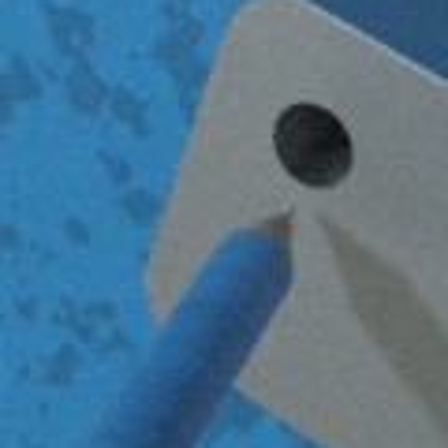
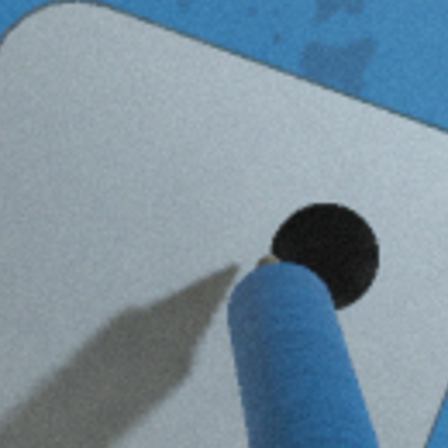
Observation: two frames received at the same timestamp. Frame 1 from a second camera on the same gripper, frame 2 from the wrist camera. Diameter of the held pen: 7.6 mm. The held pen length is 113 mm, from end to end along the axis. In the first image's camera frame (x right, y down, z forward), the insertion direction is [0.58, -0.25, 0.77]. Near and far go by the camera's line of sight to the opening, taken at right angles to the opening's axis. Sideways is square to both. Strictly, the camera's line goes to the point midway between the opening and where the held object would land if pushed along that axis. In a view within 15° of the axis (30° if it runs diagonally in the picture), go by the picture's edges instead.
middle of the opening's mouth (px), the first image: [312, 145]
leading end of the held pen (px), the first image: [290, 208]
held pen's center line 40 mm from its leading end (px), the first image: [149, 429]
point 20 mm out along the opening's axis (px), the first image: [199, 222]
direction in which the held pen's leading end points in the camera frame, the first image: [0.36, -0.31, 0.88]
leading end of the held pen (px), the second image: [266, 258]
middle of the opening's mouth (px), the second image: [324, 257]
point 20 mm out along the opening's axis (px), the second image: [366, 279]
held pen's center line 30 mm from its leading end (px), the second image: [304, 411]
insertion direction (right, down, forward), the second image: [0.00, -0.08, 1.00]
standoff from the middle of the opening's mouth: 3.8 mm
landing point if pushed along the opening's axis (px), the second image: [260, 254]
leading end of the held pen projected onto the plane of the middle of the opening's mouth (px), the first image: [310, 194]
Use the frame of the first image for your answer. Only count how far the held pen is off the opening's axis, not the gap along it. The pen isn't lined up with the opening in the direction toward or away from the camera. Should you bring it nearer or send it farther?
Nearer
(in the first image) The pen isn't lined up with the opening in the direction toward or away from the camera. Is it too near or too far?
Too far
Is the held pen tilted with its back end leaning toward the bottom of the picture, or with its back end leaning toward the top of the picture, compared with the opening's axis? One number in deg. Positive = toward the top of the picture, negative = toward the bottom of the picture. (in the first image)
-11
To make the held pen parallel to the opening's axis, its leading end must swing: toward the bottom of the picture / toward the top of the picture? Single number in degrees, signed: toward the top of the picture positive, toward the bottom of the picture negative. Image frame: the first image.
-11
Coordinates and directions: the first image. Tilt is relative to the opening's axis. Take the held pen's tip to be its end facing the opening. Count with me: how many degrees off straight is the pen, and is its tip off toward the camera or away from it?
10 degrees, away from the camera.
